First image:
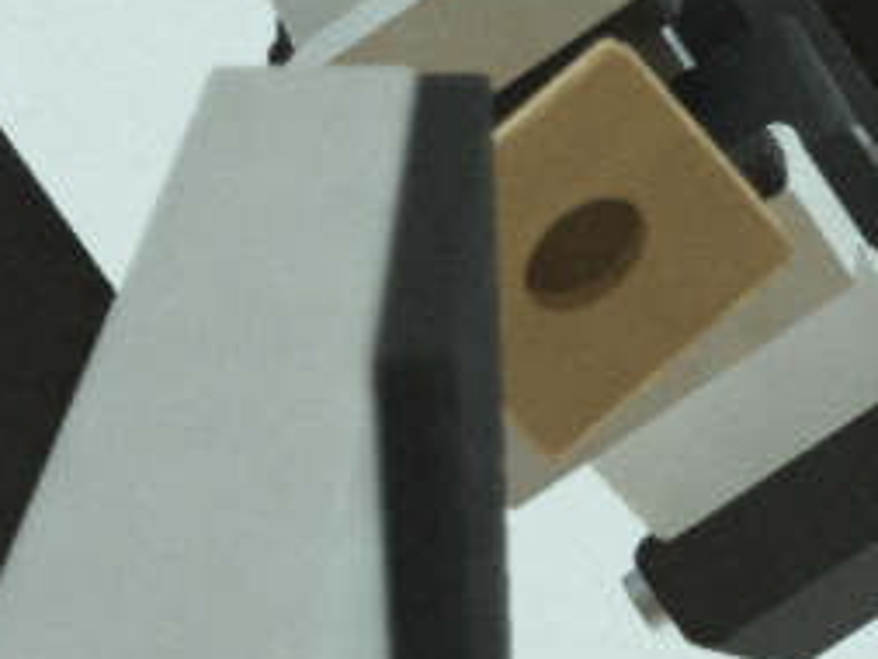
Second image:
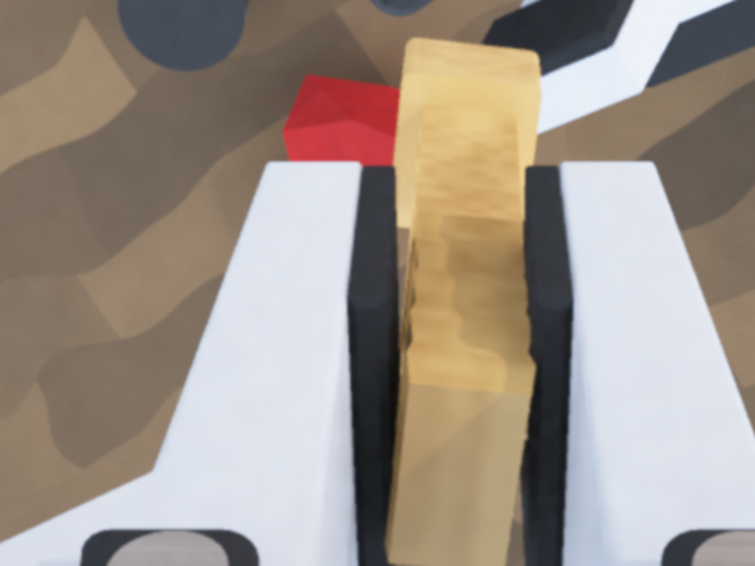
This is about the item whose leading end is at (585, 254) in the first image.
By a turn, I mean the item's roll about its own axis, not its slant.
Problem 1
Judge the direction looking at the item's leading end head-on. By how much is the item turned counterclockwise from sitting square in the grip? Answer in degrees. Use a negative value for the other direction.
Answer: +7
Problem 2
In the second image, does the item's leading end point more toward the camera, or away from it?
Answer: away
